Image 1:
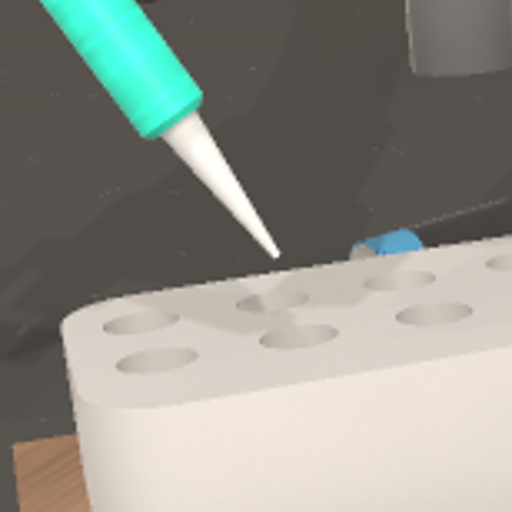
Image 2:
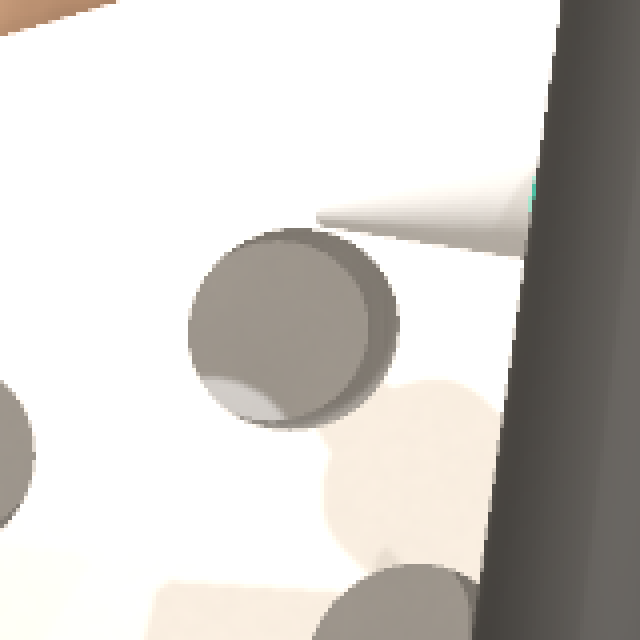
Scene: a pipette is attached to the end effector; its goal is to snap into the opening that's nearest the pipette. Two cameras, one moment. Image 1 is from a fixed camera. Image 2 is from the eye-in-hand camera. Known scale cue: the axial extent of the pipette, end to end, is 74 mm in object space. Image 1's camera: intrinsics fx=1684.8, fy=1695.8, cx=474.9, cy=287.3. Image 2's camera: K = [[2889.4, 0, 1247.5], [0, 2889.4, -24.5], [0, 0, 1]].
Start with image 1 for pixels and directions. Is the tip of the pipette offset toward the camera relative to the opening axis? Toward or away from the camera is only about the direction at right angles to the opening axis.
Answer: Yes

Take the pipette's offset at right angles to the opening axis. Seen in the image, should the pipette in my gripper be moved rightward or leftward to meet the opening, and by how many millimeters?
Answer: Rightward, 1.5 mm

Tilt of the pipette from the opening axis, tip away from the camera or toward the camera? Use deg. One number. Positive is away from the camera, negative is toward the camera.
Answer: -7.5

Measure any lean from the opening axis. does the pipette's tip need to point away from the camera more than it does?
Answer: yes
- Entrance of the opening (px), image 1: [298, 336]
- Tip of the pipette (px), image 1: [277, 256]
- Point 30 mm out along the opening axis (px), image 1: [271, 102]
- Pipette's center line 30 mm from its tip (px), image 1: [126, 53]
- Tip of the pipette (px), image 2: [325, 216]
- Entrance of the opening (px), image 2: [294, 328]
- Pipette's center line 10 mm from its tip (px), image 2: [456, 213]
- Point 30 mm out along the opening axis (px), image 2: [336, 325]
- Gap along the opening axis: 12.0 mm
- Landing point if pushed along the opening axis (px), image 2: [309, 225]
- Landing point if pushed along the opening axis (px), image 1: [288, 349]
